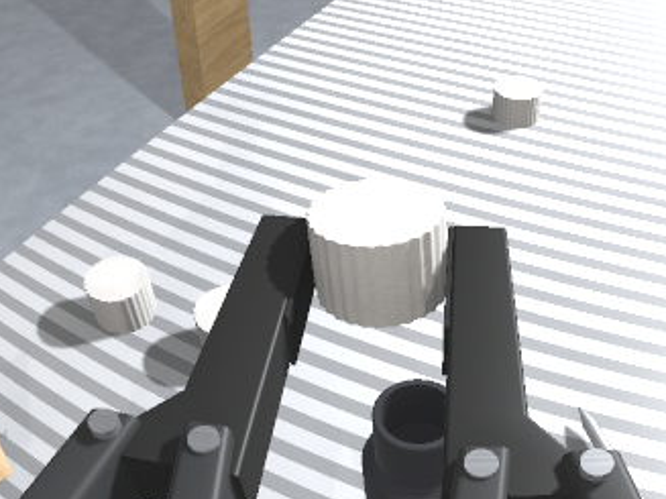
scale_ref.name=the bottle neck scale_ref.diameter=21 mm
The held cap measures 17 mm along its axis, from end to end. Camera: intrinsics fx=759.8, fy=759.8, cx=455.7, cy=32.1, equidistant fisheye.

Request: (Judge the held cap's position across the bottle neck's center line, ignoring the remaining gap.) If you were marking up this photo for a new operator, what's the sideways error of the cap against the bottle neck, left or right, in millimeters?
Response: Left, 6.8 mm
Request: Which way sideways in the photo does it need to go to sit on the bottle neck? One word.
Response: right
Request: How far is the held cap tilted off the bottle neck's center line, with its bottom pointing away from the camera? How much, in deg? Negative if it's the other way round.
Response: -10
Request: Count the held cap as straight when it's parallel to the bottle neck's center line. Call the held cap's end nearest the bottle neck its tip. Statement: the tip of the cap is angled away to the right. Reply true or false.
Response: true
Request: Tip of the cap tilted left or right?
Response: Right
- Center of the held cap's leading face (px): (382, 287)
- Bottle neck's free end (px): (418, 413)
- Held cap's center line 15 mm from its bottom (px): (376, 220)
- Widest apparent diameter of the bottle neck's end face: 89 px
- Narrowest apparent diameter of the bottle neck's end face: 69 px
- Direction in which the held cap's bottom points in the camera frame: [0.03, 0.96, 0.29]
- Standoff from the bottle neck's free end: 41.9 mm
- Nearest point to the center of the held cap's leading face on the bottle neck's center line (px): (418, 288)
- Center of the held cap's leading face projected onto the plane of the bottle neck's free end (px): (387, 412)
